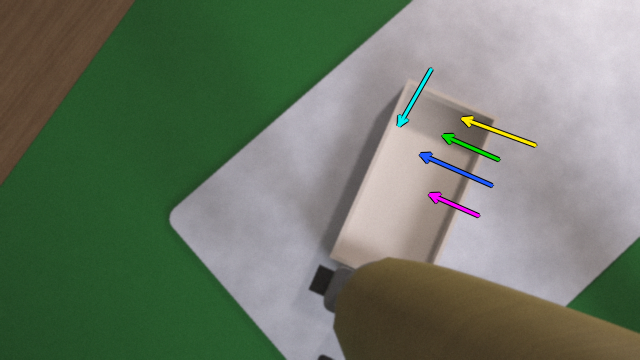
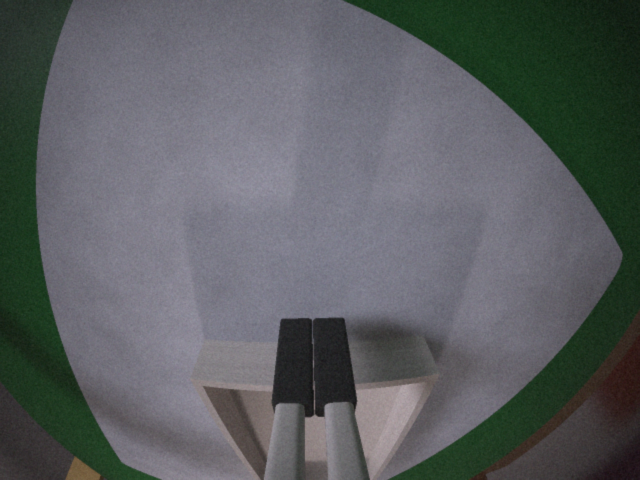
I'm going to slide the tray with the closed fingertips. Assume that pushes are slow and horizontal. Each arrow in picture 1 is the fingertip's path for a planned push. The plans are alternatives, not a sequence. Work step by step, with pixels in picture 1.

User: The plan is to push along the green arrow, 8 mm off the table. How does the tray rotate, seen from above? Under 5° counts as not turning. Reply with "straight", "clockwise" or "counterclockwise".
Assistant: Center of mass: [413, 188]
Path: [498, 159] to [444, 135]
Looking along the push, its line passes 58 mm right of the center of mass.
Pushing on the right turns it counterclockwise.
Answer: counterclockwise

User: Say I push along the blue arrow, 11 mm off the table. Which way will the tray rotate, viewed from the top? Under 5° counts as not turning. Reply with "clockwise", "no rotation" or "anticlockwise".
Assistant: Center of mass: [413, 188]
Path: [491, 185] to [421, 154]
Looking along the push, its line passes 32 mm right of the center of mass.
Pushing on the right turns it counterclockwise.
Answer: anticlockwise

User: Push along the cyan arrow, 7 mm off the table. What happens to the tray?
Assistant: Center of mass: [413, 188]
Path: [430, 69] to [399, 124]
Looking along the push, its line passes 41 mm right of the center of mass.
Pushing on the right turns it counterclockwise.
Answer: It slides, and turns counterclockwise by about 10° (seen from above).

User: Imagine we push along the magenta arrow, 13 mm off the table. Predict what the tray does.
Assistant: Center of mass: [413, 188]
Path: [478, 215] to [430, 194]
The line of the push goes through the center of mass.
That leaves almost no lever to turn it.
Answer: It slides along with almost no turn.
